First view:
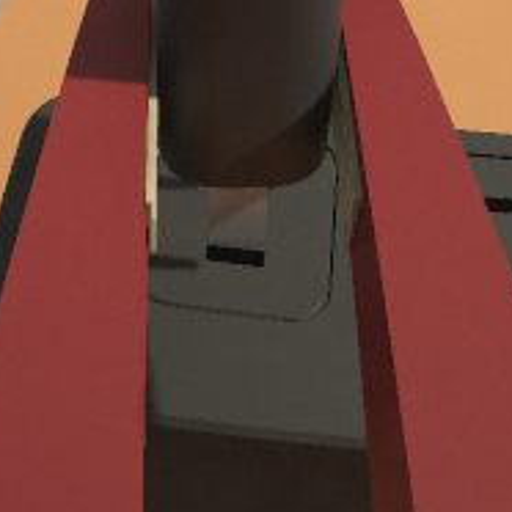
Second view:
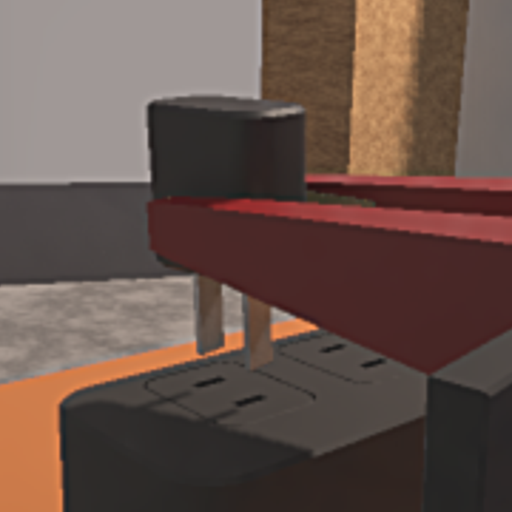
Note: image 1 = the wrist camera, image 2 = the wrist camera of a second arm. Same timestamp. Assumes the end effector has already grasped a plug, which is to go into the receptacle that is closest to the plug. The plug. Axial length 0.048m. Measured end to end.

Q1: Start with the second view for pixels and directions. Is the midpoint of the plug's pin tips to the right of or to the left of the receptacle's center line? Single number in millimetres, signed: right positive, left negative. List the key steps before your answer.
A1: Tip at (234, 359), receptacle at (229, 391)
Gap along the axis ≈ 7.7 mm
Pushed straight in, it lands at (233, 396)
Its miss has a component of 4.6 px right
Scale that way ≈ 5.1 px/mm
Offset = 4.6 / 5.1 = 0.9 mm
Answer: 0.9

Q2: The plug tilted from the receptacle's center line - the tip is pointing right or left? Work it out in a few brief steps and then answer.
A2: Tip at (234, 359)
30 mm back along its center line: (228, 205)
If it were straight, that would be at (236, 204)
The difference has a component of 7.7 px left
At about 5.52 px/mm, that's 7.7 / 5.52 = 1.4 mm
Its back end leans asin(1.4 / 30) = 3° that way, so its tip points right
Answer: right

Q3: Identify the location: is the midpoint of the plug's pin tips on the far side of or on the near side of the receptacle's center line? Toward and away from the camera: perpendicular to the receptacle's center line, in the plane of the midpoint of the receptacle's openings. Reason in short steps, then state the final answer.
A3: The second view: tip at (234, 359), receptacle at (229, 391)
The first view: tip at (236, 195), receptacle at (240, 216)
Let g be the gap along the axis, d the offset away from the second view's camera, and s the offset to the right in the second view
s ≈ 0.9 mm
In the second view it looks 6.2 mm out along the axis: 0.93 g + 0.36 d = 6.2
In the first view it looks -0.9 mm across the axis (right is positive): 0.61 d + 0.79 s = -0.9
Solving: g = 7.7 mm, d = -2.6 mm
Answer: near side

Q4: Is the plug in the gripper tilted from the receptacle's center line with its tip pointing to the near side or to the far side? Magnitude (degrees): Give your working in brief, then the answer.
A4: If it were straight, the plug would be seen about 71° from end-on
It's seen about 68° from end-on
Its back end leans 71 - 68 = 3° to the near side, so its tip points to the far side
Answer: 3° to the far side

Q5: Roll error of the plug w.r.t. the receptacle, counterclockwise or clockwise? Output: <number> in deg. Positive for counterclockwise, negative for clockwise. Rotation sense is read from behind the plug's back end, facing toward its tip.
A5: 7
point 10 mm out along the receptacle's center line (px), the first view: (247, 168)
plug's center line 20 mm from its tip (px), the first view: (240, 85)
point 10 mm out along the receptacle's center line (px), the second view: (229, 343)
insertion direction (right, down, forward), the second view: [-0.05, 0.95, 0.31]
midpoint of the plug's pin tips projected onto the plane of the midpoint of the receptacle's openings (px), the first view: (230, 231)
